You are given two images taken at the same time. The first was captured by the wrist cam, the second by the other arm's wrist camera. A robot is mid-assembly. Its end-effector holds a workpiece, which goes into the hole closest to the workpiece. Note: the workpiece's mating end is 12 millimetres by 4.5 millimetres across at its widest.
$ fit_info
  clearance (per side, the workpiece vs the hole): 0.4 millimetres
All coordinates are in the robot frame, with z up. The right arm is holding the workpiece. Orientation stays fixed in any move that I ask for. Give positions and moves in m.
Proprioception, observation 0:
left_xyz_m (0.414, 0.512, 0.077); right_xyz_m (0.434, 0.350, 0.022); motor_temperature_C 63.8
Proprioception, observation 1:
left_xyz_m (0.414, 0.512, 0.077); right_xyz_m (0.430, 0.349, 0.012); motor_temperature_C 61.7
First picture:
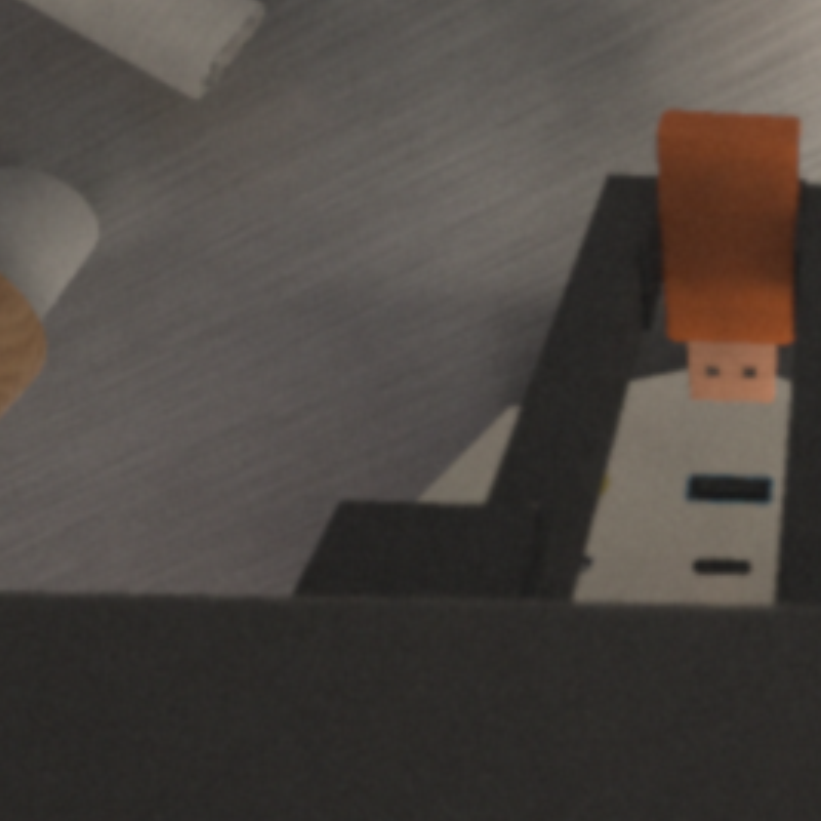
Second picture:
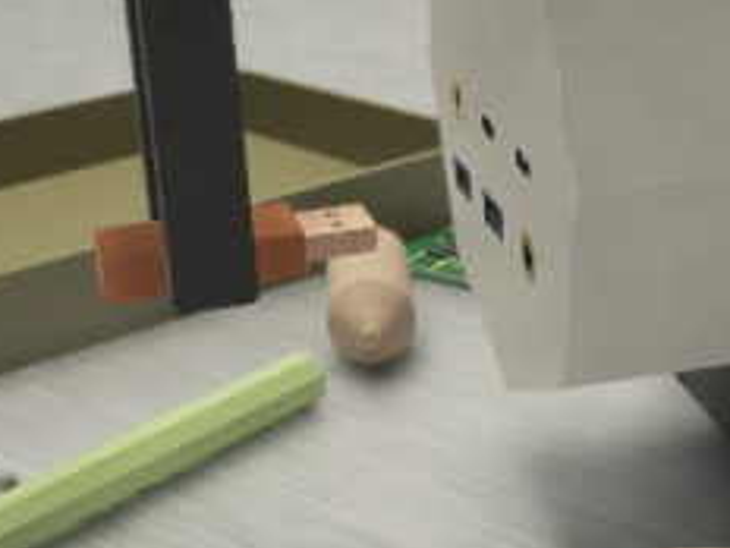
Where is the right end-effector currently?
(0.430, 0.349, 0.012)
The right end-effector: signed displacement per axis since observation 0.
(-0.004, -0.001, -0.010)
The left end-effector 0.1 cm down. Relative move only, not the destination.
(0.000, 0.000, -0.001)
